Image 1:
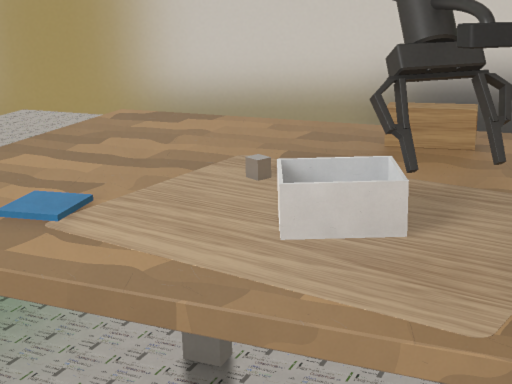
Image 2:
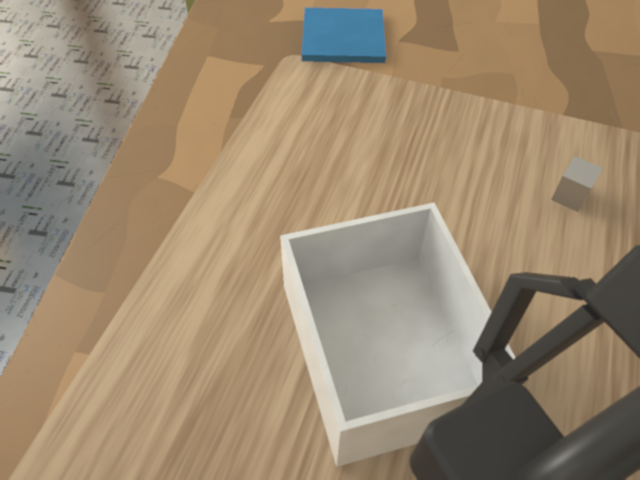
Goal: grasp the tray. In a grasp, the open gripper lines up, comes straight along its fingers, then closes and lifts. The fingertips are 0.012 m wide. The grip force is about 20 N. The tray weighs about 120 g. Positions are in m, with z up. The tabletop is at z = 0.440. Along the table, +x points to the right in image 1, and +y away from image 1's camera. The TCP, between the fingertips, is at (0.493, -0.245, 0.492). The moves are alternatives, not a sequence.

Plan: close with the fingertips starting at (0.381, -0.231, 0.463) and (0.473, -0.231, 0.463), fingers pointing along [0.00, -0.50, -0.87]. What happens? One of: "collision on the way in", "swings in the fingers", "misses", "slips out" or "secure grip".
collision on the way in

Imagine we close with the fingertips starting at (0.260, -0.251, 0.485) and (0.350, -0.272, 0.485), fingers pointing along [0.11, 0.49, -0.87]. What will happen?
It's held firmly, and lifts cleanly.

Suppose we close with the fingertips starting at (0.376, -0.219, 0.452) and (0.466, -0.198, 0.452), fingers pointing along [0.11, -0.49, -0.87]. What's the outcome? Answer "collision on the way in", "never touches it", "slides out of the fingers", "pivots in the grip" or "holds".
collision on the way in

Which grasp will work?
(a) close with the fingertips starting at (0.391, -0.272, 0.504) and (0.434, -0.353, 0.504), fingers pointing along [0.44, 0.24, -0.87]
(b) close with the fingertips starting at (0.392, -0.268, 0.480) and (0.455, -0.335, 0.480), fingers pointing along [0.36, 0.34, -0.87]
(b)

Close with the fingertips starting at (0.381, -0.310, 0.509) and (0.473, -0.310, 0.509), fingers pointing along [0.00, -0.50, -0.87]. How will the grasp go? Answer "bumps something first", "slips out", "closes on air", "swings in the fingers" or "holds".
closes on air
